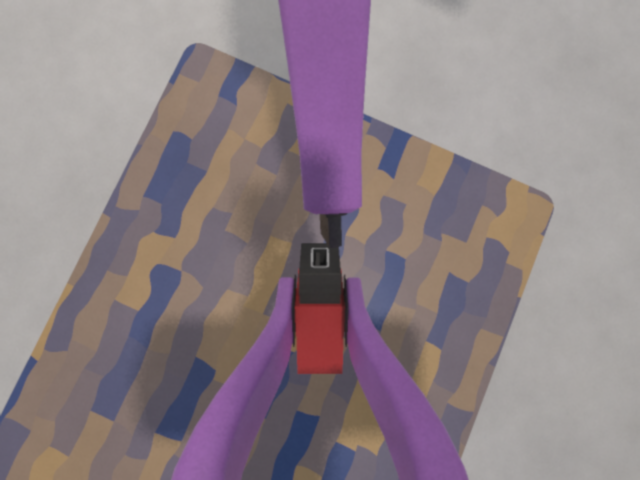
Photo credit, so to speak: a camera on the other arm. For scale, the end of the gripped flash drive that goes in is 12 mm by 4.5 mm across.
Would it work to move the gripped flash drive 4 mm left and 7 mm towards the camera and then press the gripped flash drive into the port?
Not yet. That move goes the wrong way. Tilt the gripped flash drive's tail end 3 degrees right and 2 degrees towards the camera, pivoting on its tip. Roll it 15 degrees clockwise, as seen from its tail end. Shift the gripped flash drive 4 mm left and 7 mm away from the camera. Then guide it straight in.
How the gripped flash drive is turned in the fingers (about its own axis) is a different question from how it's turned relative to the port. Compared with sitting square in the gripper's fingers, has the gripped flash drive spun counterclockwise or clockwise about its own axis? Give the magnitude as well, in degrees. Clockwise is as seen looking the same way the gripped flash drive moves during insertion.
15 degrees counterclockwise
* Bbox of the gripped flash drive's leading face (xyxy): [320, 232, 342, 248]
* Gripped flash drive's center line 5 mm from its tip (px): [330, 226]
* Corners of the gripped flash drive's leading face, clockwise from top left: [320, 233], [332, 232], [342, 246], [329, 248]
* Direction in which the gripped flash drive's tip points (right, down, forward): [0.05, 0.89, 0.44]
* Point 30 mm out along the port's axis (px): [319, 180]
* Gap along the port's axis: 11 mm
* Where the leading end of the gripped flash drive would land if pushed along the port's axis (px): [330, 267]
